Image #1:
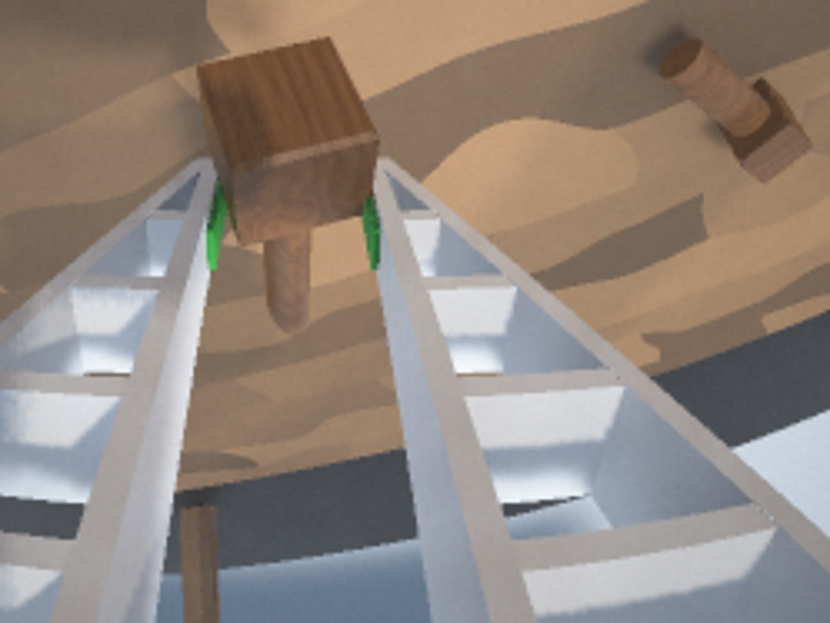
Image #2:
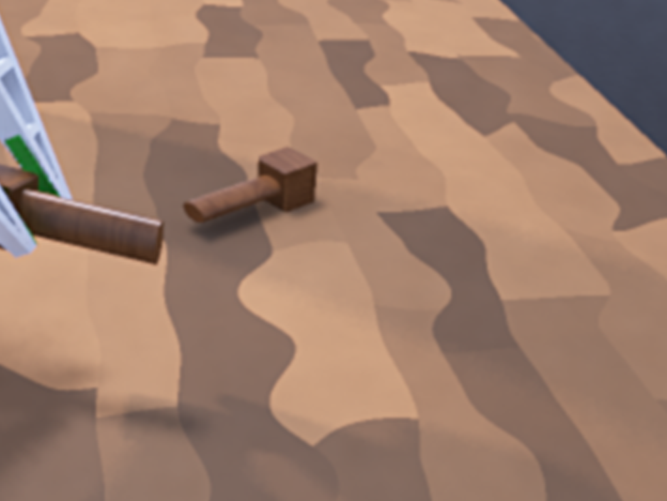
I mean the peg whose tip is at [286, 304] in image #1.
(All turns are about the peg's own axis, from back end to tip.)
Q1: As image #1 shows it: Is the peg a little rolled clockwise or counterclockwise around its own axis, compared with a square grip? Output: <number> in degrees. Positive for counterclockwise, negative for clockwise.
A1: 17
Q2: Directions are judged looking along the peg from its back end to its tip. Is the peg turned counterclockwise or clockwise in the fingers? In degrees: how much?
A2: Counterclockwise, 17°
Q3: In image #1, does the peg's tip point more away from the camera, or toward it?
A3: Away
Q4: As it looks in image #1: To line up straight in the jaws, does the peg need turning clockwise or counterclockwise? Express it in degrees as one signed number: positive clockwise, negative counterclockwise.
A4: 17
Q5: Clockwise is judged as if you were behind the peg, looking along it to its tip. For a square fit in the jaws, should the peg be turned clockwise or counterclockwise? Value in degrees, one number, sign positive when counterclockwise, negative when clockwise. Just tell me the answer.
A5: -17
